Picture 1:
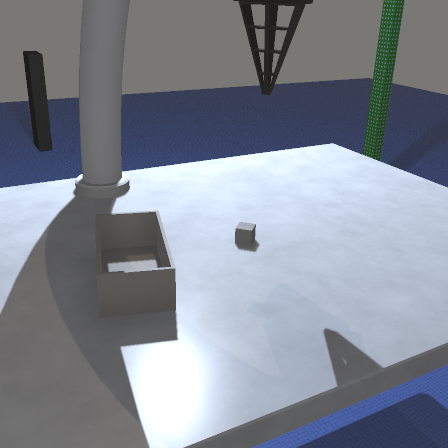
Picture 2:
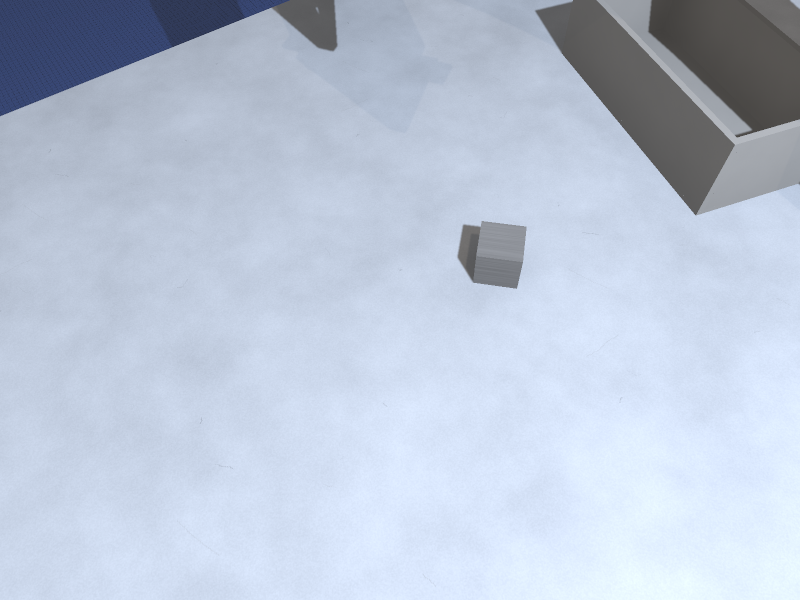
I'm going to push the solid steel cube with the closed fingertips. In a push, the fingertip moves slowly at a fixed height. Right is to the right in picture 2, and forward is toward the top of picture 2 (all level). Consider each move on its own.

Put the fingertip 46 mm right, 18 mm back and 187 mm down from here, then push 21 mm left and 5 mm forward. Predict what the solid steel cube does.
It slides, and turns clockwise by about 25° (seen from above).

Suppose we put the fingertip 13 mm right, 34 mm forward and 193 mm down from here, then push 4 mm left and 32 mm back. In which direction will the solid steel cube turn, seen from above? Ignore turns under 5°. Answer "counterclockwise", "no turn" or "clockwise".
counterclockwise

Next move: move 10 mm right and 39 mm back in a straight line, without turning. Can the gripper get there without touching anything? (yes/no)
yes
